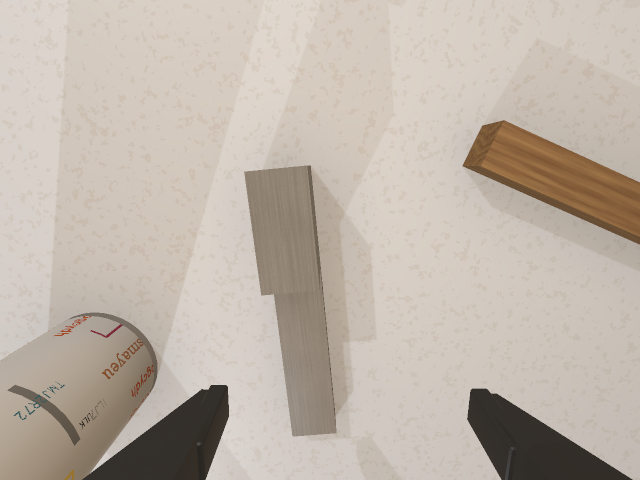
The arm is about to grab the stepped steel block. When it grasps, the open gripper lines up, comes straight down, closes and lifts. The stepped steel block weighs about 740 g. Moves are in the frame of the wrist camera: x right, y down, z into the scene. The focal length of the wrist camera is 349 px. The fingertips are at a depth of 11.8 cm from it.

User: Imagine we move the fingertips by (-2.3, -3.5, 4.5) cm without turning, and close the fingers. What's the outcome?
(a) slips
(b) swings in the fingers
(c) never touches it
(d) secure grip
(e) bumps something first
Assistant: d
